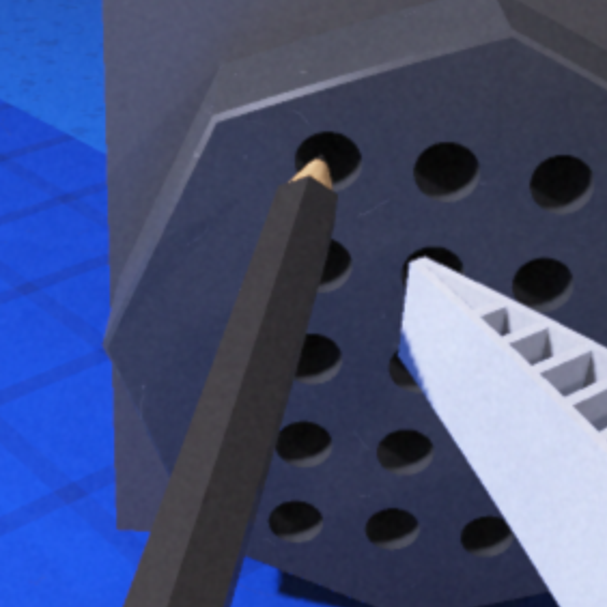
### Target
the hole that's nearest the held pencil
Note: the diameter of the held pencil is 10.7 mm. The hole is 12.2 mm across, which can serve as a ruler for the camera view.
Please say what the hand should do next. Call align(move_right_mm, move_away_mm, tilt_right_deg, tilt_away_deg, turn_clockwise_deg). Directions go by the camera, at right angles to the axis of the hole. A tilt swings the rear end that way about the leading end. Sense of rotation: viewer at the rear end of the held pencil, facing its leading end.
align(1.1, 7.2, 8, 1, 0)
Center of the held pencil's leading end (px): (321, 158)
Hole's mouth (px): (328, 162)
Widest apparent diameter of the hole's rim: 68 px
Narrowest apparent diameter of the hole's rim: 60 px
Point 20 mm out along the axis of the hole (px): (330, 210)
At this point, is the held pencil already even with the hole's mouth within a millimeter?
No
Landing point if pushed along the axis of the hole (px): (320, 125)
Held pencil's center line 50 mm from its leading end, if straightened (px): (326, 310)
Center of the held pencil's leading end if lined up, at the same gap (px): (330, 195)
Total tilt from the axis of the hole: 8 degrees
